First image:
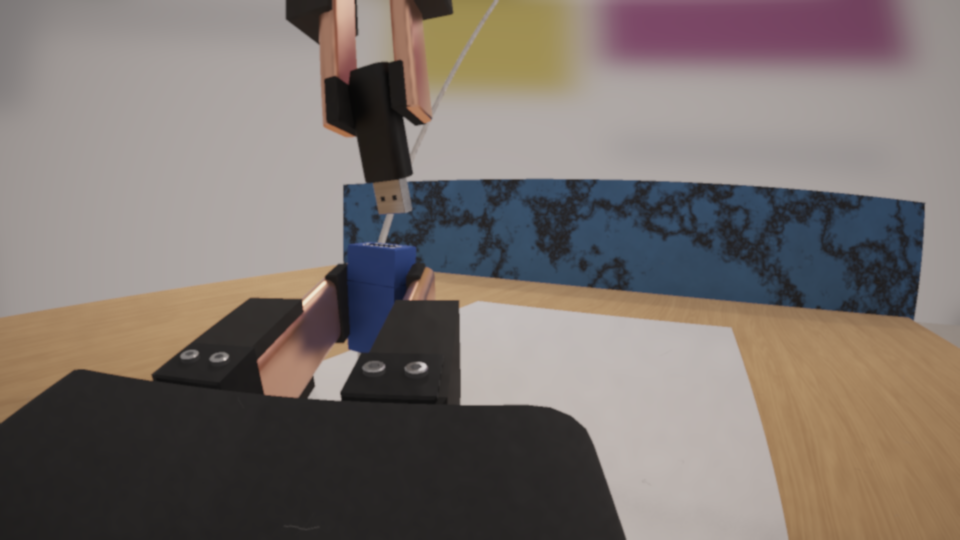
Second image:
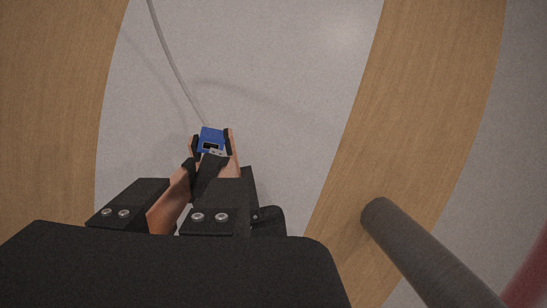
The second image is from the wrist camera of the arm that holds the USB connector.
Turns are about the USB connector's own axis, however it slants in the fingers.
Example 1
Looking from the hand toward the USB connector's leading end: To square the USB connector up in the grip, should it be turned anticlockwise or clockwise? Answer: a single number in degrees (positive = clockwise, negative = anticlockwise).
-20.4
